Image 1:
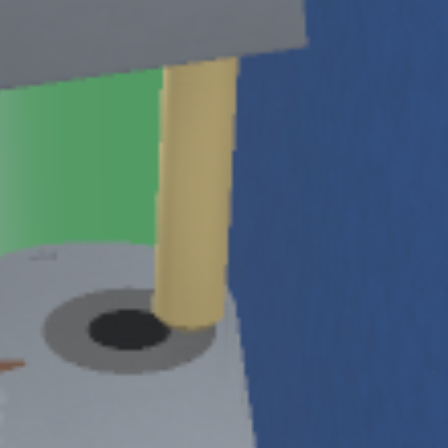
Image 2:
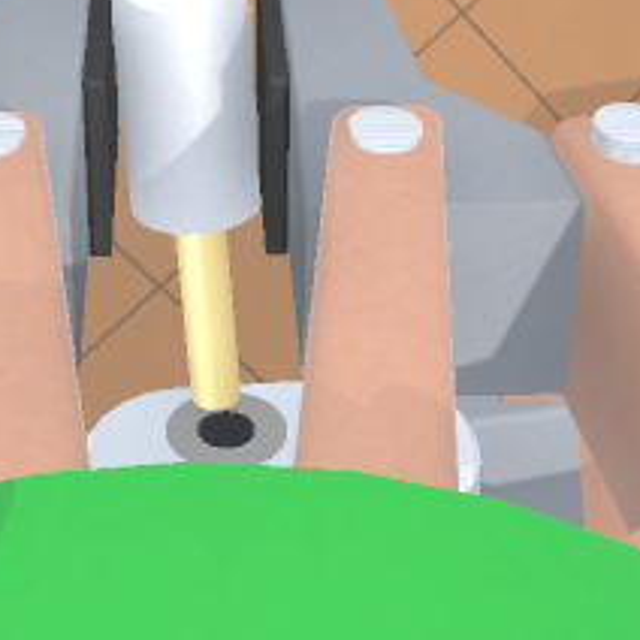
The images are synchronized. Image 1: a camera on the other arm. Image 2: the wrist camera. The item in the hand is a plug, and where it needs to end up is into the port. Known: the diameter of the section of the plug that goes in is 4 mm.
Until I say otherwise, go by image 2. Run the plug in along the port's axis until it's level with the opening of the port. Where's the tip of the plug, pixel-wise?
[216, 404]

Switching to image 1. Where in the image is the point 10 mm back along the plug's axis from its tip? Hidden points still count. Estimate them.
[196, 155]

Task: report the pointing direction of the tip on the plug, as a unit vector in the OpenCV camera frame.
[-0.02, 0.92, 0.38]

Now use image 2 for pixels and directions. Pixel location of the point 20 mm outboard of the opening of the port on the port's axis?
[222, 205]

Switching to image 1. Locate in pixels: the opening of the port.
[129, 330]

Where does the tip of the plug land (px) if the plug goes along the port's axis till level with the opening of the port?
[188, 325]

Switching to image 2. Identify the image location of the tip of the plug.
[216, 401]

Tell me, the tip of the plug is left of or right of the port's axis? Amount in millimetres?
0.7 mm left

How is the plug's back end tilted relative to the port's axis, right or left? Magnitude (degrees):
3.9° left

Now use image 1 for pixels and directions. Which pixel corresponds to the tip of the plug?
[188, 321]

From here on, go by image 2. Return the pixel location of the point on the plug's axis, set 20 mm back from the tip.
[195, 178]

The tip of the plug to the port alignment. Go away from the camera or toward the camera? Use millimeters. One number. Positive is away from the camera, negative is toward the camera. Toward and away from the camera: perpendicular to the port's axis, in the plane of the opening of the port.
-3.3

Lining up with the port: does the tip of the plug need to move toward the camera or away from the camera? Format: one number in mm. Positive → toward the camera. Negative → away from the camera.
3.3

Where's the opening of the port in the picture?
[226, 429]

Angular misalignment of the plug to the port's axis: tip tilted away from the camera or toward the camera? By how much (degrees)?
1.9° toward

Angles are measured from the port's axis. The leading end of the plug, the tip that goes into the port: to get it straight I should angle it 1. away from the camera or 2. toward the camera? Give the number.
1
